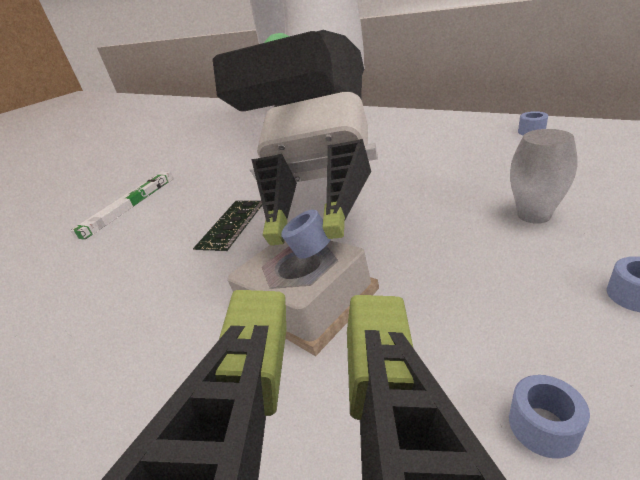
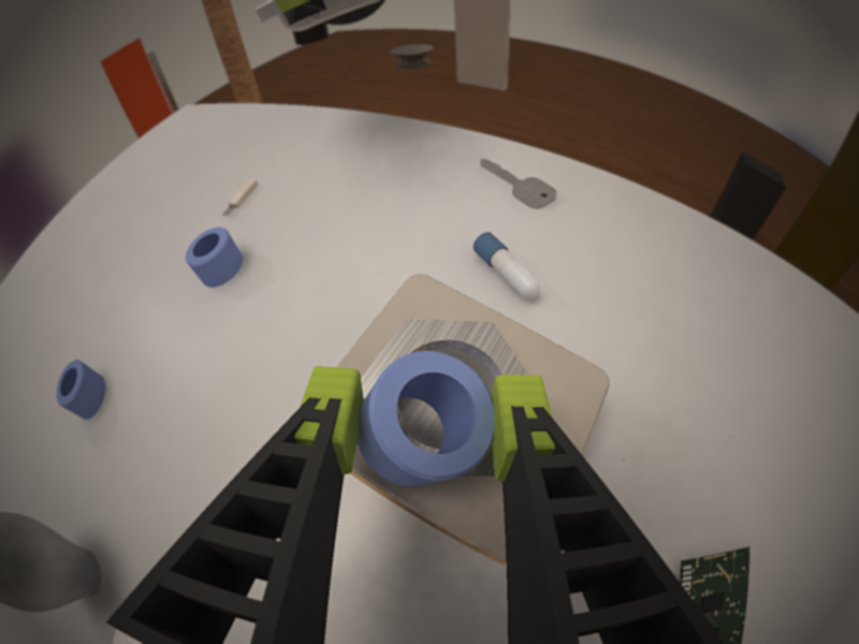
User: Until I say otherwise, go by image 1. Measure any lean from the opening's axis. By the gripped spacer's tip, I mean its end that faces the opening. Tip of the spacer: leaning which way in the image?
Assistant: Right

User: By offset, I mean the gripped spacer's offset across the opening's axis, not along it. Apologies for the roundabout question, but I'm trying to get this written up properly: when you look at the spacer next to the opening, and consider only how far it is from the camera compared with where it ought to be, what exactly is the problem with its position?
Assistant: It's too far from the camera

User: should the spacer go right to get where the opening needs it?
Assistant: no

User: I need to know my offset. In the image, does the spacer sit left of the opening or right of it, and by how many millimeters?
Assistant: Right of it, 13.2 mm

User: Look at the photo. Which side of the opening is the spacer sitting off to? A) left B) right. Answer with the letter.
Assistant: B

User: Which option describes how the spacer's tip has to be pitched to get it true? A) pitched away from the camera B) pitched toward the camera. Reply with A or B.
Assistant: A

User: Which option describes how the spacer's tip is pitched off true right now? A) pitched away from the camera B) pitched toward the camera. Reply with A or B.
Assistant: B
